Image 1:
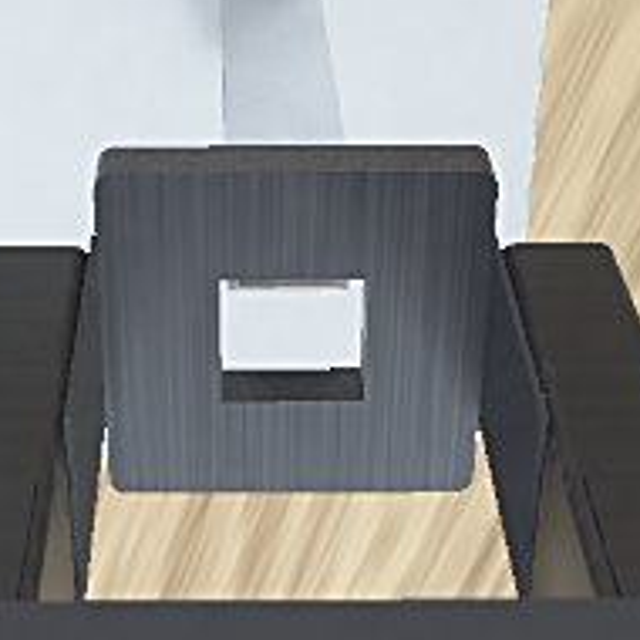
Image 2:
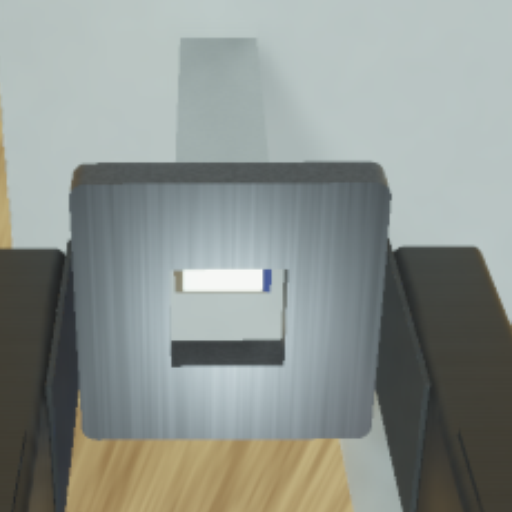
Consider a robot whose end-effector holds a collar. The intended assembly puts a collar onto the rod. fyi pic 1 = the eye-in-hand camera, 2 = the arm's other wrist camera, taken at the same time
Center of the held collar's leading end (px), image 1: [291, 310]
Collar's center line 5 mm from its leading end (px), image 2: [228, 318]
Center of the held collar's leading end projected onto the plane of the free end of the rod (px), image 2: [225, 248]
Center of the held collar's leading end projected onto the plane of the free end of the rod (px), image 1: [286, 254]
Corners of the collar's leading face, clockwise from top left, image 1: [96, 144], [491, 142], [465, 457], [113, 459]

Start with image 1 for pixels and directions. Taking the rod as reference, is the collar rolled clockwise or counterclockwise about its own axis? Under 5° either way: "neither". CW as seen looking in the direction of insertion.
neither
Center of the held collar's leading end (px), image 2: [226, 293]
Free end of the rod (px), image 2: [223, 256]
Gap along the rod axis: 10 mm
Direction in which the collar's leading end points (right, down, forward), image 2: [0.00, -0.50, 0.87]

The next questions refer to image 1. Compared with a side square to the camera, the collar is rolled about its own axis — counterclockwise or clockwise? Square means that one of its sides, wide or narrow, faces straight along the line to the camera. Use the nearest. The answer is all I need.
Clockwise

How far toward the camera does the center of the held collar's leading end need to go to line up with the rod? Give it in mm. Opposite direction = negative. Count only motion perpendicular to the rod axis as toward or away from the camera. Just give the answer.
1

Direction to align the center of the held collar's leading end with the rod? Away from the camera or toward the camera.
Toward
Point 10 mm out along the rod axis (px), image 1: [294, 299]
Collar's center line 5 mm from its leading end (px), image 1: [293, 341]
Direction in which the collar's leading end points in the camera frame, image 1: [0.00, -0.50, 0.87]
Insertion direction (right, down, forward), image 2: [0.01, -0.51, 0.86]
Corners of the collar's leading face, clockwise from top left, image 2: [71, 161], [385, 160], [364, 411], [85, 412]
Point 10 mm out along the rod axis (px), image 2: [224, 303]
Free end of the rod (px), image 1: [289, 243]
